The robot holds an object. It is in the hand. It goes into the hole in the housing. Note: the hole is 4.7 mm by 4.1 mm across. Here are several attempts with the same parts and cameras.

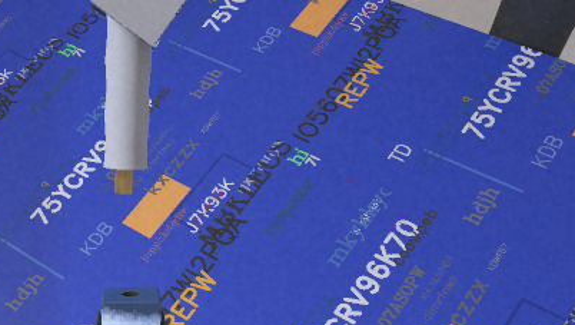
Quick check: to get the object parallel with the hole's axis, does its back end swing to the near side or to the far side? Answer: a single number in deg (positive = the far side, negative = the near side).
0

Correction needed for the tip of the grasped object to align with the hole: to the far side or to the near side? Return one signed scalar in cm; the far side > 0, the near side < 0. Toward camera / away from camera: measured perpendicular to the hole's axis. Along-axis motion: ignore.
0.24
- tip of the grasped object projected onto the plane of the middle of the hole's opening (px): (125, 296)

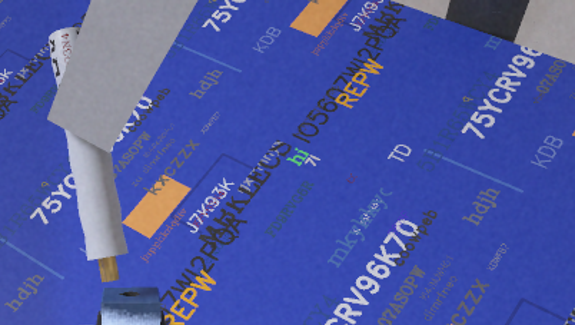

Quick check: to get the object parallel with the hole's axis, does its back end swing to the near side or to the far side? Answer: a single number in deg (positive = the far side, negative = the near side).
-12

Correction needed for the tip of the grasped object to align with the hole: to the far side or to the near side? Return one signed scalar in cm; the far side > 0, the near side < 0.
0.46
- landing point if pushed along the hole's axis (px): (112, 299)

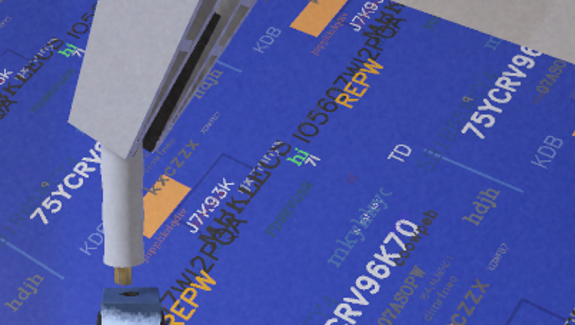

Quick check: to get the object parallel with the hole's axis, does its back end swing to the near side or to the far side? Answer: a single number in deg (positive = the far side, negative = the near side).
4

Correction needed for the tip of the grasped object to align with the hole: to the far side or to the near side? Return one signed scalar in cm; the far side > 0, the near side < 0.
0.00
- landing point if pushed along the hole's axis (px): (124, 294)

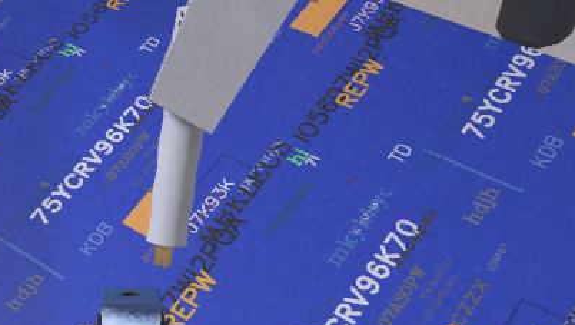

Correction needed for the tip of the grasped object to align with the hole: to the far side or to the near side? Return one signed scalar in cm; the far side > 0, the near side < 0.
-0.09
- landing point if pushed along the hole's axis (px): (163, 293)

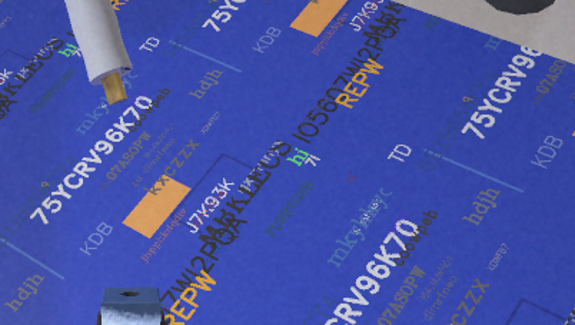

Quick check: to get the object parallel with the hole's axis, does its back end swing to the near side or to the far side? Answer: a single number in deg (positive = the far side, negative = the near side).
-11

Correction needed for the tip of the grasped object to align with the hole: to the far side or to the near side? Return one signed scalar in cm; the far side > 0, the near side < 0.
0.23
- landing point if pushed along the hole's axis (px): (121, 296)
